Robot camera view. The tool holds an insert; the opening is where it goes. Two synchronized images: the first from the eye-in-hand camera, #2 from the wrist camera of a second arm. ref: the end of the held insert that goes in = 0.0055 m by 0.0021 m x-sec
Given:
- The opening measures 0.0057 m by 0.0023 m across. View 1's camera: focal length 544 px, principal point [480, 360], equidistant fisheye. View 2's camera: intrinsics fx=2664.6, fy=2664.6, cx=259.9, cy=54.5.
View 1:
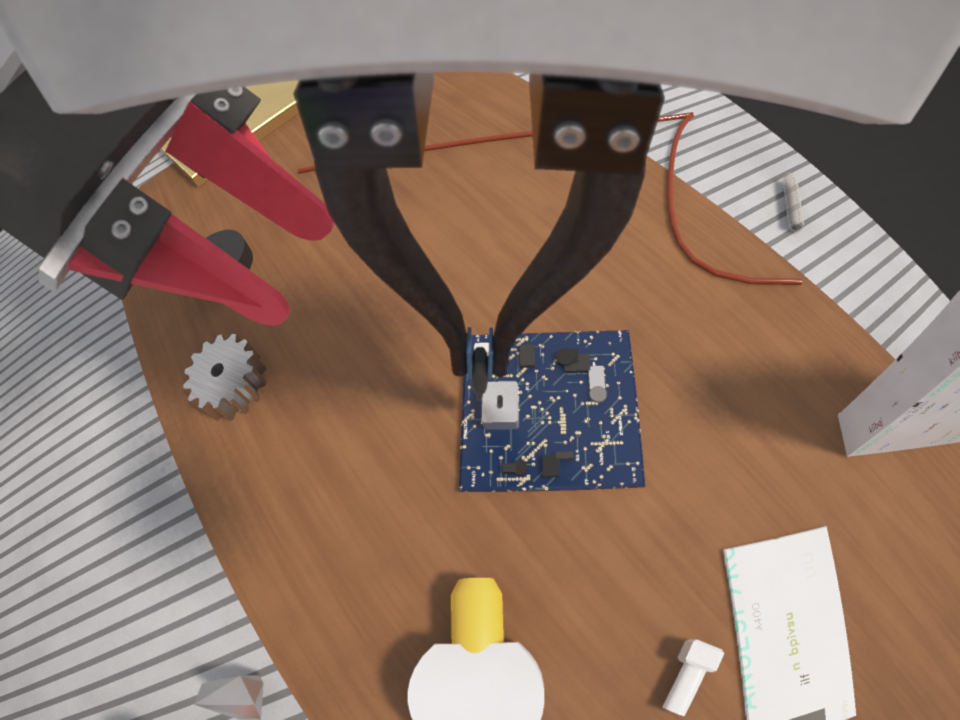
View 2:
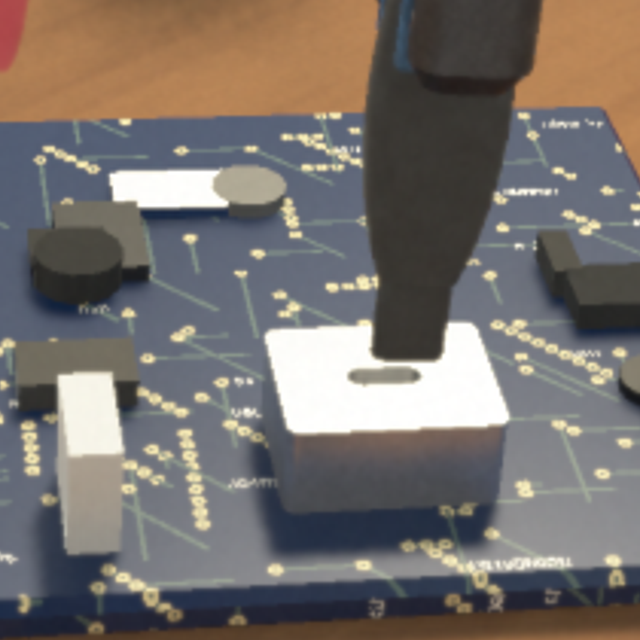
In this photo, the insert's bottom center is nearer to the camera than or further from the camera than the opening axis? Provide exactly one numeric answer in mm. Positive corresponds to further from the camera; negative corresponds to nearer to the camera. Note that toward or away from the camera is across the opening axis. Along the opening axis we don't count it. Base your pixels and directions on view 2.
-7
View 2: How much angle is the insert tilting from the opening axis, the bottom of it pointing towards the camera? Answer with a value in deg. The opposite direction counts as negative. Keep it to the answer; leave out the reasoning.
7
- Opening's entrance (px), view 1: [499, 401]
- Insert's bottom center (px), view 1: [479, 394]
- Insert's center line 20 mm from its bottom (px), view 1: [479, 372]
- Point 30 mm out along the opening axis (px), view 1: [492, 363]
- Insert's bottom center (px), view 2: [406, 355]
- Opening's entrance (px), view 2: [384, 375]
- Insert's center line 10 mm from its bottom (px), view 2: [422, 232]
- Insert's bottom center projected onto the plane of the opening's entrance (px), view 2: [399, 429]
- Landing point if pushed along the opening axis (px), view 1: [481, 401]
